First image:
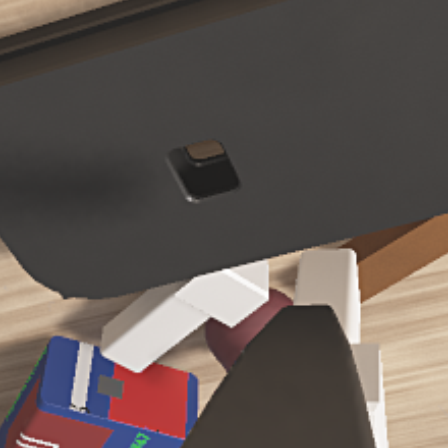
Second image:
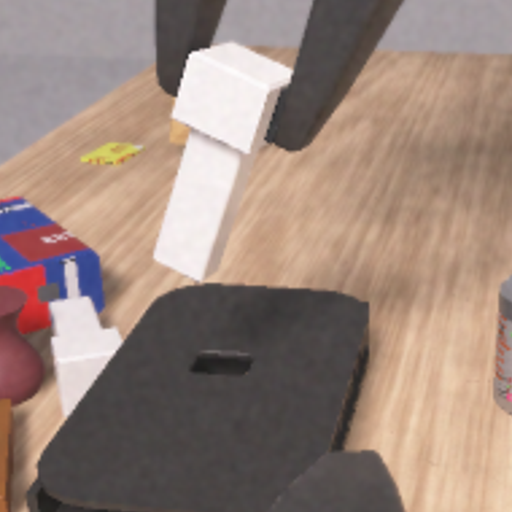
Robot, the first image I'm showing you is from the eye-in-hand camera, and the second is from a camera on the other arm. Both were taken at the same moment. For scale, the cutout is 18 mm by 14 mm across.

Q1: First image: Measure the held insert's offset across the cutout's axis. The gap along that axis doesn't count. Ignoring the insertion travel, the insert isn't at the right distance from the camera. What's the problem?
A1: It's too close to the camera.
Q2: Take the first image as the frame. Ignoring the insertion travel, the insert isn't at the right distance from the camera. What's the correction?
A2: Move it farther from the camera.
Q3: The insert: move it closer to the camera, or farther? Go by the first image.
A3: Farther
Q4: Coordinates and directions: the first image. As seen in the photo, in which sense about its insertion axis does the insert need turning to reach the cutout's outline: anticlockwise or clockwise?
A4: anticlockwise
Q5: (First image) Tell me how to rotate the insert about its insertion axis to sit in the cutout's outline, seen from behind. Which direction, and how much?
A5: Counterclockwise, 12.1 degrees
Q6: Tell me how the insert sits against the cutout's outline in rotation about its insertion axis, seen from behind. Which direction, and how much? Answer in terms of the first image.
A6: Clockwise, 12.1 degrees
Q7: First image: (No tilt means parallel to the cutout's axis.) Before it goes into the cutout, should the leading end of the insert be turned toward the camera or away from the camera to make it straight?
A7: toward
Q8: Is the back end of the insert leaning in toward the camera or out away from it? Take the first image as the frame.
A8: toward
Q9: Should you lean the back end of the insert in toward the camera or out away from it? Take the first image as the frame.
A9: away
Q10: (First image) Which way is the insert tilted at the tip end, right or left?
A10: Right
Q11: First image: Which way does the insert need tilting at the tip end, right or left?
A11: Left
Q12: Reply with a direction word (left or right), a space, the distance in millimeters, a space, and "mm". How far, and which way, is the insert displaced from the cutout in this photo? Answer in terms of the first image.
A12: right 29 mm
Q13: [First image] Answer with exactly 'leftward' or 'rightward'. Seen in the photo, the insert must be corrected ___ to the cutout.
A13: leftward
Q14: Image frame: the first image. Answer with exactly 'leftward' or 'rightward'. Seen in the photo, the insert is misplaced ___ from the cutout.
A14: rightward
